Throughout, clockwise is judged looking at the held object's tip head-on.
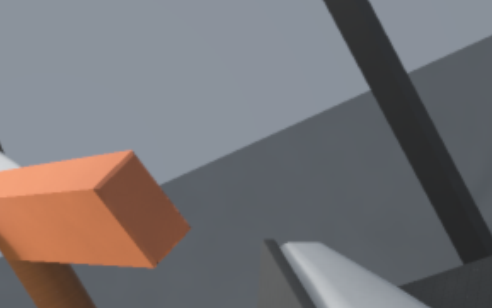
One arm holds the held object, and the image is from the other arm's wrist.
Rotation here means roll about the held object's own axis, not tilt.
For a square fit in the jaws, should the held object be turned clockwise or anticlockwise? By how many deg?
Clockwise, 11 degrees
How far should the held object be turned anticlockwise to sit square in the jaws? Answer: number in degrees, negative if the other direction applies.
-11
